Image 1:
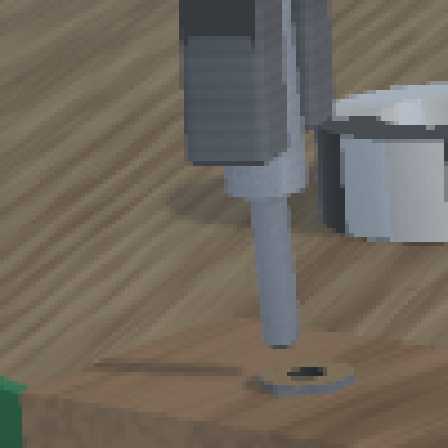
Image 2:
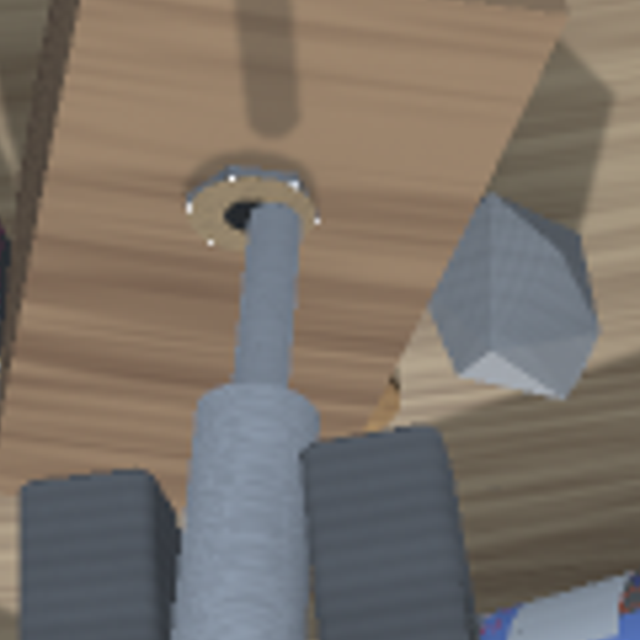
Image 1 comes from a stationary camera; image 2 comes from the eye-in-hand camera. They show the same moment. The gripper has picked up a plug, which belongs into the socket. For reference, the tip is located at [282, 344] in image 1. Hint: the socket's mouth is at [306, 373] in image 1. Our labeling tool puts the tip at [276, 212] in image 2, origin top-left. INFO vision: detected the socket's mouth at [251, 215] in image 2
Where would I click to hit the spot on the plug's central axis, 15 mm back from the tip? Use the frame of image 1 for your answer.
[269, 212]
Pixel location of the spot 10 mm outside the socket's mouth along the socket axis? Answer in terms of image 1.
[300, 282]
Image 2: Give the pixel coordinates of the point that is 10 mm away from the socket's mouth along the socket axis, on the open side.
[252, 319]
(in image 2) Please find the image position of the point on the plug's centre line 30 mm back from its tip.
[244, 564]
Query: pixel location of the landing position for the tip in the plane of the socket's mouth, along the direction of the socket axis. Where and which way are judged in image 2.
[275, 188]
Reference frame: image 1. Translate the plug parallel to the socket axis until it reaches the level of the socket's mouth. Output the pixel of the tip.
[283, 366]
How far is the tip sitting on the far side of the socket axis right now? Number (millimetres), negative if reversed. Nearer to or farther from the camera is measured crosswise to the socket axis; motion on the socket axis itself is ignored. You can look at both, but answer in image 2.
-3.6
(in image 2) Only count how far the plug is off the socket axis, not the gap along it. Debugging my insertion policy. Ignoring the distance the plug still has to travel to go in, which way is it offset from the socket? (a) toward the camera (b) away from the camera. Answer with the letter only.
a
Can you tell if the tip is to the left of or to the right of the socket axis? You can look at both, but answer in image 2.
right
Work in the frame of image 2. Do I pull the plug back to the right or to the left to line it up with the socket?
left
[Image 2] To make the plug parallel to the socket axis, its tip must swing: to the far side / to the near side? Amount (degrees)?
far side, 1°
